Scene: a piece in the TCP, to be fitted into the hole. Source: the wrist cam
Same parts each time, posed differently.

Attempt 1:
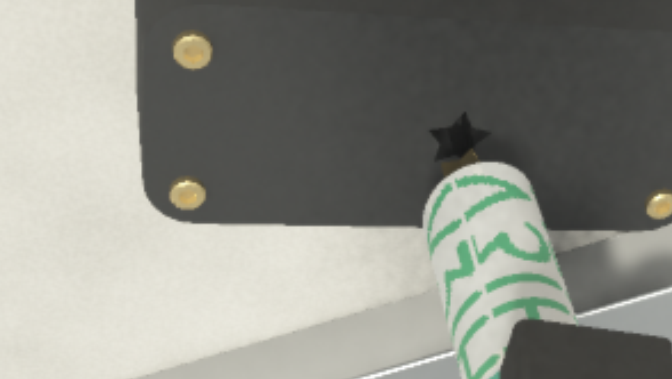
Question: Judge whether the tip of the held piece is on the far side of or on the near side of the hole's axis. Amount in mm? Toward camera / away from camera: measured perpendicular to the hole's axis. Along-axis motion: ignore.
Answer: 0 mm
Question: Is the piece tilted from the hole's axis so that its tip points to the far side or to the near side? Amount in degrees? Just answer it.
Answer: 0 degrees
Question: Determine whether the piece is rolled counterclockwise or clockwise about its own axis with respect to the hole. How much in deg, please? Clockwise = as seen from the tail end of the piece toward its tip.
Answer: 0 degrees
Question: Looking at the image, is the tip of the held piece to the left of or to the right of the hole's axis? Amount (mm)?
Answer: 0 mm
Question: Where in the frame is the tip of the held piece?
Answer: (466, 170)
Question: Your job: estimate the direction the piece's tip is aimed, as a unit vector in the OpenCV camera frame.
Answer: [-0.18, -0.79, 0.59]

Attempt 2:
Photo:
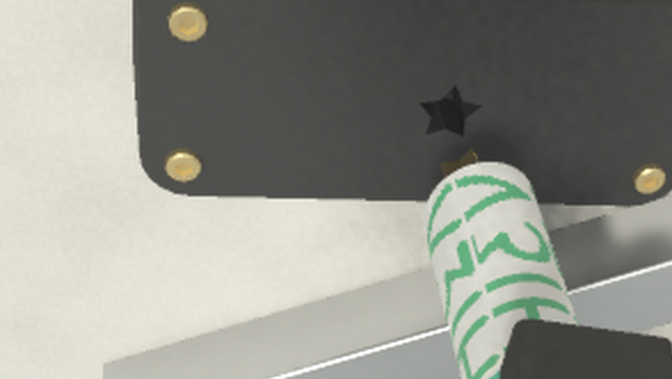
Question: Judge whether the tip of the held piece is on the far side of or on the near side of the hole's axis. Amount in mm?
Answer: 0 mm
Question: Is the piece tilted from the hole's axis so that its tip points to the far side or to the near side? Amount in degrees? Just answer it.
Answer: 0 degrees
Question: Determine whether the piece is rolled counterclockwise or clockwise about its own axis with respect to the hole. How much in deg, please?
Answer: 0 degrees
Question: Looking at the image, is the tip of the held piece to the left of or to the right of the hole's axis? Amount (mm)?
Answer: 0 mm
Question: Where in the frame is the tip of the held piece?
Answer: (466, 170)
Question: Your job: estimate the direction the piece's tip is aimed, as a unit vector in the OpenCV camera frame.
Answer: [-0.18, -0.79, 0.59]

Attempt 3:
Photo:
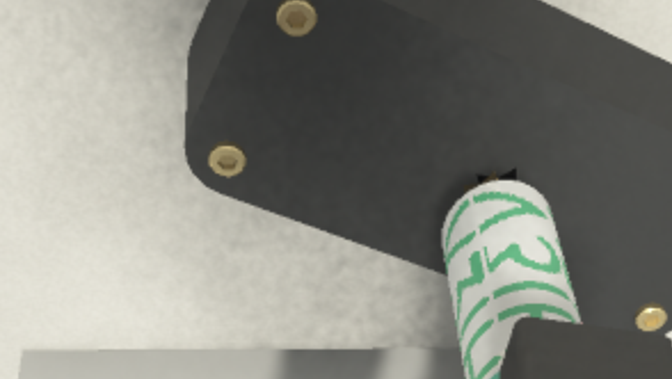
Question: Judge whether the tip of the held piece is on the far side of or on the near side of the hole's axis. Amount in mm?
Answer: Near side, 2 mm
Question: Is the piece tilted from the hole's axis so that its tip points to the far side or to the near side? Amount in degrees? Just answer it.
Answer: 0 degrees
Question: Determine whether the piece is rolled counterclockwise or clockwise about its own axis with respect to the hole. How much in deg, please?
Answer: Counterclockwise, 19 degrees
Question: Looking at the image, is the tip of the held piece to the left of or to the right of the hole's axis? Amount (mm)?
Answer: Left, 1 mm
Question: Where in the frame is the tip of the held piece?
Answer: (488, 194)
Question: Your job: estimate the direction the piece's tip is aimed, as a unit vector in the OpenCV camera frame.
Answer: [-0.11, -0.75, 0.66]

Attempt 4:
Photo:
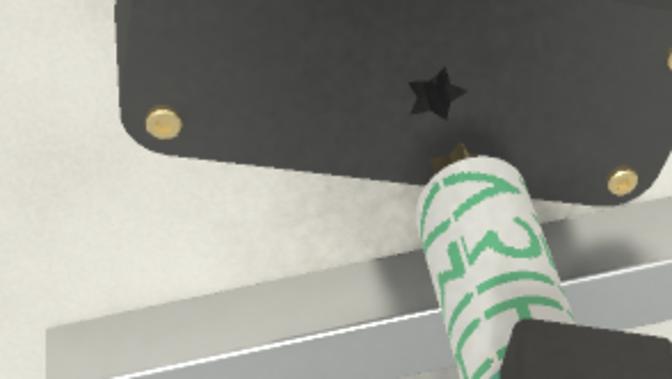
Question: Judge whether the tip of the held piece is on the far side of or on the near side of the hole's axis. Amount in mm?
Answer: 0 mm
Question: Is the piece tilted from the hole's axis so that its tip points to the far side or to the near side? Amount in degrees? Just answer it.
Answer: Near side, 2 degrees
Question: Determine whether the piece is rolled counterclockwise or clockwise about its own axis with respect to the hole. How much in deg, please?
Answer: Counterclockwise, 12 degrees
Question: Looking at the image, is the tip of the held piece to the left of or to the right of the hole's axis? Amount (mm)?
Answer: 0 mm
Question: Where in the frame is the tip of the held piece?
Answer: (457, 163)
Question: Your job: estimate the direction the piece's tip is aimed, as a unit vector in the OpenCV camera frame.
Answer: [-0.21, -0.80, 0.56]

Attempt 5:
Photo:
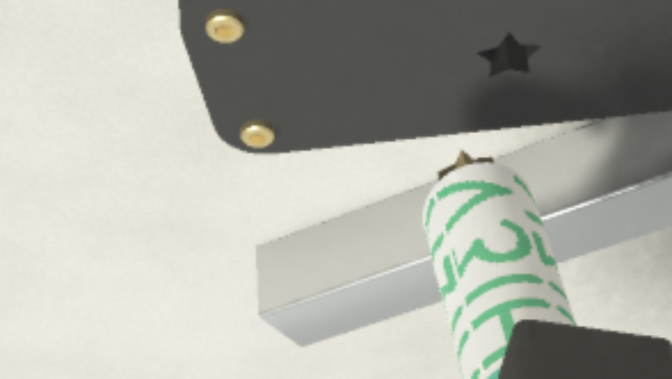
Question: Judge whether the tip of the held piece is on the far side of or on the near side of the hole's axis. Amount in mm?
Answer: Far side, 3 mm
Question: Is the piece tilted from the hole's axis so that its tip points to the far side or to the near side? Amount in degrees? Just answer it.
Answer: Far side, 14 degrees
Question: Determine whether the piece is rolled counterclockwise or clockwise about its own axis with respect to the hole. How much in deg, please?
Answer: Counterclockwise, 6 degrees
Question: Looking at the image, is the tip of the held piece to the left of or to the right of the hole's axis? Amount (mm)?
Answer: Left, 7 mm
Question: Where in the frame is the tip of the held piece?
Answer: (466, 170)
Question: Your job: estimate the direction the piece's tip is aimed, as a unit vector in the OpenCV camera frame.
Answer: [-0.18, -0.79, 0.59]

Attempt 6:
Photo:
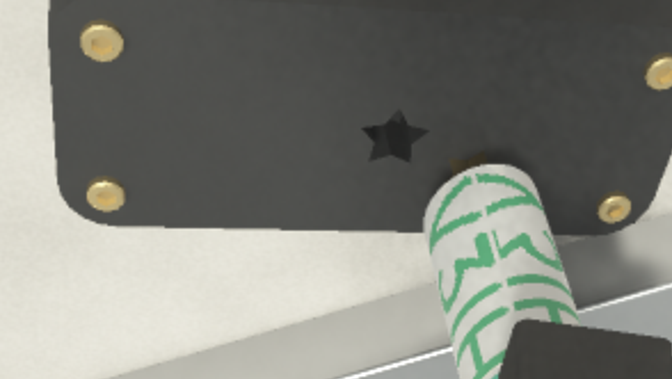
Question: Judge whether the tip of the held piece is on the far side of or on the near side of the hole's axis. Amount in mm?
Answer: Far side, 8 mm
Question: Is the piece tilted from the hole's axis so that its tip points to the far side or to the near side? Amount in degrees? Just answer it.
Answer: 0 degrees
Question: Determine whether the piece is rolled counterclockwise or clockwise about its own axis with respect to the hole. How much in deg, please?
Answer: Clockwise, 18 degrees
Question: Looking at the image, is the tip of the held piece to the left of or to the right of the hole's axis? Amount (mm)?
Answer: Right, 8 mm
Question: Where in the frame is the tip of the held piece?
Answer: (468, 172)
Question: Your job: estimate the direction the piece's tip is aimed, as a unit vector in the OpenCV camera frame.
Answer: [-0.17, -0.79, 0.59]

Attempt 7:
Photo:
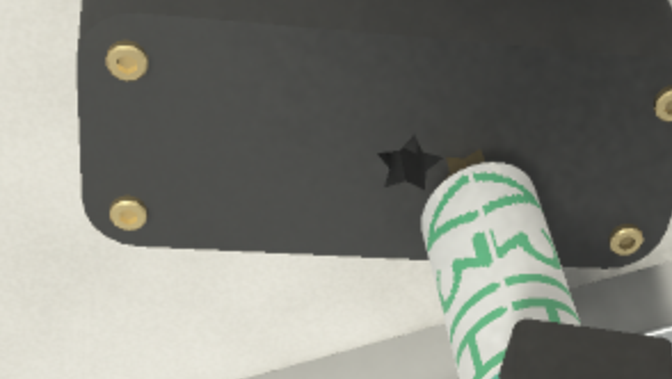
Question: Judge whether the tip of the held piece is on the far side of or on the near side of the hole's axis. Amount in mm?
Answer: Far side, 3 mm
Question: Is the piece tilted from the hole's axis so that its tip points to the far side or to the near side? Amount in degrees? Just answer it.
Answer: Near side, 5 degrees
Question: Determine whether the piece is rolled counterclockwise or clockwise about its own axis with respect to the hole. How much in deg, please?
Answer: Clockwise, 17 degrees
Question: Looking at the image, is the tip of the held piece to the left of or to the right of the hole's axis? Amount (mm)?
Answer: Right, 7 mm
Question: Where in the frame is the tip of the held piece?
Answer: (466, 170)
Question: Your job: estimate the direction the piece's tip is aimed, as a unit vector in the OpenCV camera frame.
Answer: [-0.18, -0.79, 0.59]

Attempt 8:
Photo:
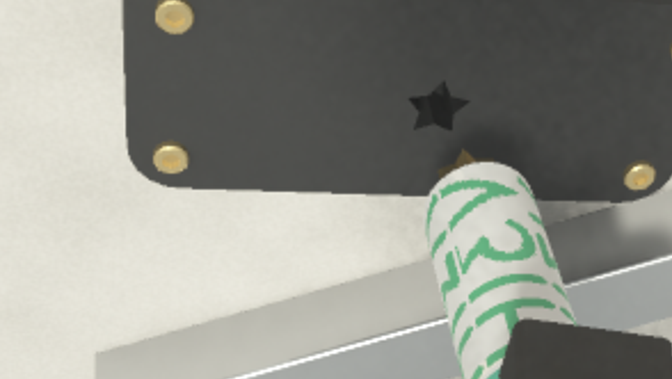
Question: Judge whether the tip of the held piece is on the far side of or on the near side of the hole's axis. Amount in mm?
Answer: Far side, 1 mm
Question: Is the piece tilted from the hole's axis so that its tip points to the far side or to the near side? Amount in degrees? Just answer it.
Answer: 0 degrees
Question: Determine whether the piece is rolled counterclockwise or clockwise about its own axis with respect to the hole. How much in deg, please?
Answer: Counterclockwise, 17 degrees
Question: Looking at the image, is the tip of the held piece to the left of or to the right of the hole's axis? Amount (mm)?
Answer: Right, 1 mm
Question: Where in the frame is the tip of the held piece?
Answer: (466, 170)
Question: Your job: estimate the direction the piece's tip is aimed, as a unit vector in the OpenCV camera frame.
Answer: [-0.18, -0.79, 0.59]
